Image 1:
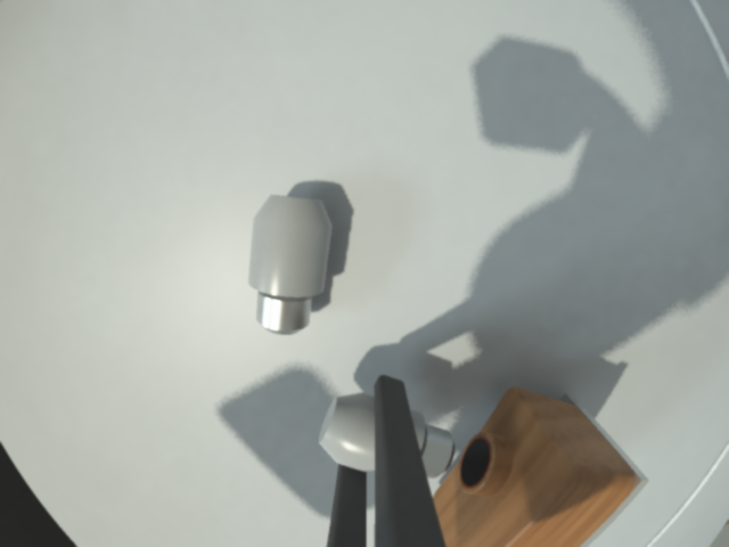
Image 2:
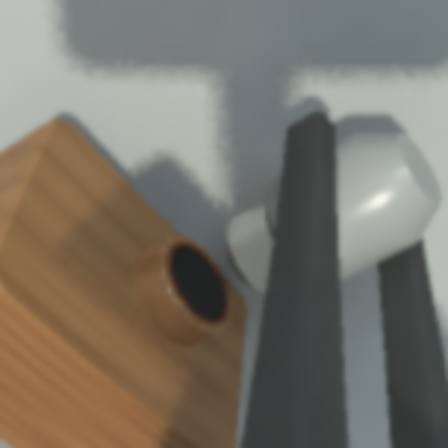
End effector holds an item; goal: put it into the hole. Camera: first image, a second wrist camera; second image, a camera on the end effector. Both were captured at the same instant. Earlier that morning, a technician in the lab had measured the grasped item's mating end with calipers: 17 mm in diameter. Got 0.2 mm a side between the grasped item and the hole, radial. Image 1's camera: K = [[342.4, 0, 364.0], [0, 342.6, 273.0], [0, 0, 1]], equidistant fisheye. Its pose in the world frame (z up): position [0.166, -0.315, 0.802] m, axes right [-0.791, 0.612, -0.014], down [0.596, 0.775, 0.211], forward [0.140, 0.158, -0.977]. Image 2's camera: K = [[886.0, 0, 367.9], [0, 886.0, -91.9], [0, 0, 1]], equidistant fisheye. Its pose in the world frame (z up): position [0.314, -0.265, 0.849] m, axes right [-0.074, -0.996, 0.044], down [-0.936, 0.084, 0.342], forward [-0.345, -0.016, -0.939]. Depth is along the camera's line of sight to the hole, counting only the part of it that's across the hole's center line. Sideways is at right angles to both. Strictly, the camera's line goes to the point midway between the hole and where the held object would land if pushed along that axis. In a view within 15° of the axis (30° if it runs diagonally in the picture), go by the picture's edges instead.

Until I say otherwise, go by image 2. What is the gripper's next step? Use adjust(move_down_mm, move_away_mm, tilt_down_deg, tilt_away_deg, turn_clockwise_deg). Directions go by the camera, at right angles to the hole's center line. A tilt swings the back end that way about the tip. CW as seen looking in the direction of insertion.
adjust(-0.1, 0.1, 0, 0, 0)
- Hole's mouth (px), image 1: (474, 462)
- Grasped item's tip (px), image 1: (445, 455)
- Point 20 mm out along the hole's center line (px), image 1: (423, 449)
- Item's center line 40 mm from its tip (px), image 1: (329, 420)
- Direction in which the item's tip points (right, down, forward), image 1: [0.92, 0.38, 0.07]
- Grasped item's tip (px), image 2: (244, 260)
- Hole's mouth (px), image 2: (199, 283)
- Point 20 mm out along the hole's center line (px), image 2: (277, 243)
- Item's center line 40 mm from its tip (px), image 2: (417, 170)
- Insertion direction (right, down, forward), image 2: [-0.83, 0.54, 0.16]
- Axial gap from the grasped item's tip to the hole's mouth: 12 mm
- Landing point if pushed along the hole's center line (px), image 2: (199, 283)
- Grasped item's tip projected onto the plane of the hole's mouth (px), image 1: (474, 462)
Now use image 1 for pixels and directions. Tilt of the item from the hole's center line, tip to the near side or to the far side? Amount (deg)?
0 deg
